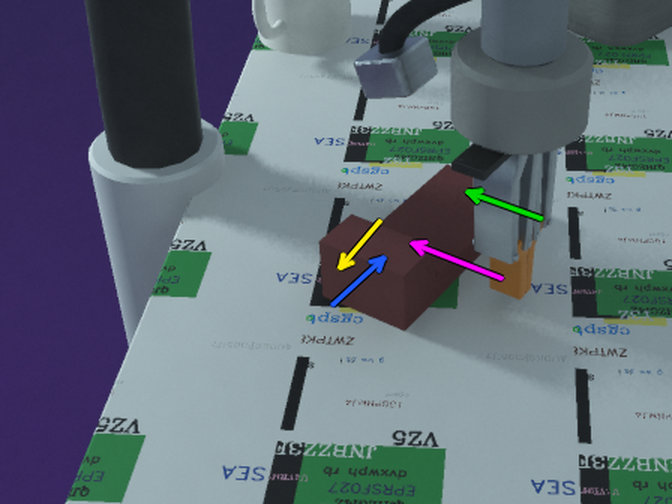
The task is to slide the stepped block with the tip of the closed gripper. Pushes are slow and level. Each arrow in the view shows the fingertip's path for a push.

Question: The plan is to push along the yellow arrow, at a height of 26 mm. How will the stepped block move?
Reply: It slides, and turns counterclockwise by about 15° (seen from above).
